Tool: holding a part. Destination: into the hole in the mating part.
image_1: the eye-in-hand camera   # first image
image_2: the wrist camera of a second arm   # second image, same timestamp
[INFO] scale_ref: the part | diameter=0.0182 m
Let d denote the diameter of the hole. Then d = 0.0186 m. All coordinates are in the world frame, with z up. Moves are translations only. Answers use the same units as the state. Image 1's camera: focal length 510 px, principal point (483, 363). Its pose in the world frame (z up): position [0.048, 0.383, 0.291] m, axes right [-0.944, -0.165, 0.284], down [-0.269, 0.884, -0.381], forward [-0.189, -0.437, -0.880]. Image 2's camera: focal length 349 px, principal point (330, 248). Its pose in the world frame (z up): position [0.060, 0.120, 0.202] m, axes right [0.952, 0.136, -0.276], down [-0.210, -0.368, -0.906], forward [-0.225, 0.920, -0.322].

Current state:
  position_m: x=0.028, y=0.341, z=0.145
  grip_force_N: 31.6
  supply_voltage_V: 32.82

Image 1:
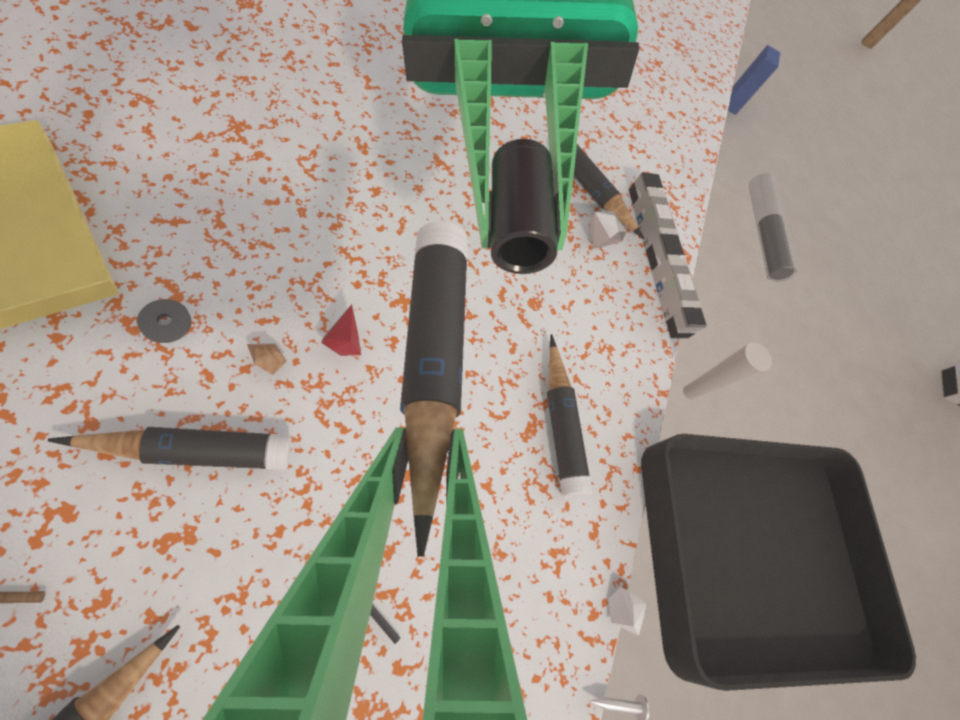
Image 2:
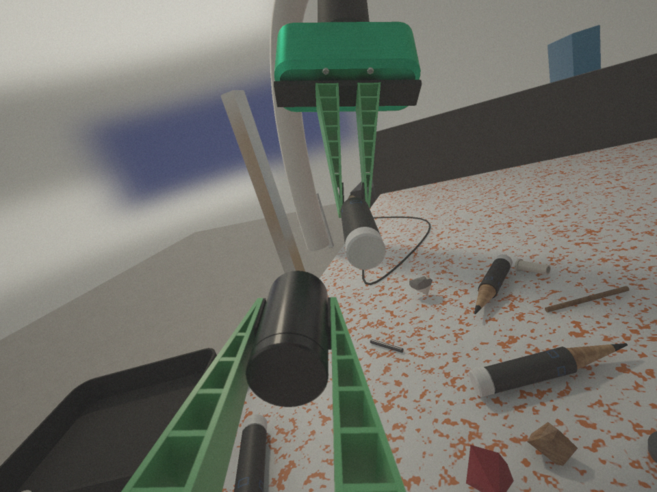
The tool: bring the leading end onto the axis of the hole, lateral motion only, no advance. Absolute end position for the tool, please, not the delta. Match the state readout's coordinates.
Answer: x=-0.006, y=0.337, z=0.136
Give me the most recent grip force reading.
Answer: 31.6 N
